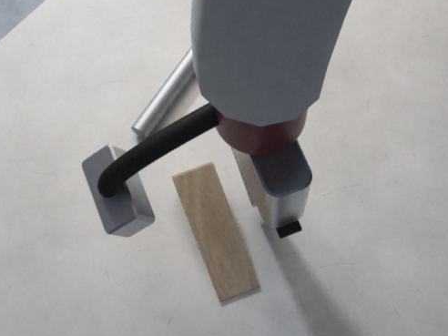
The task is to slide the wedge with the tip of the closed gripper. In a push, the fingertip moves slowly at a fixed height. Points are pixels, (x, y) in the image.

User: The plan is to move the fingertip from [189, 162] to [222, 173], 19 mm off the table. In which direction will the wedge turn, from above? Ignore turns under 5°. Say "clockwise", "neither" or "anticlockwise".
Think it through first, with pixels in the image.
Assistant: In the image, it goes mostly right.
The center of mass is at [210, 218].
The push's line passes above the center of mass.
Pushing right, above the center of mass, turns it clockwise.
Answer: clockwise
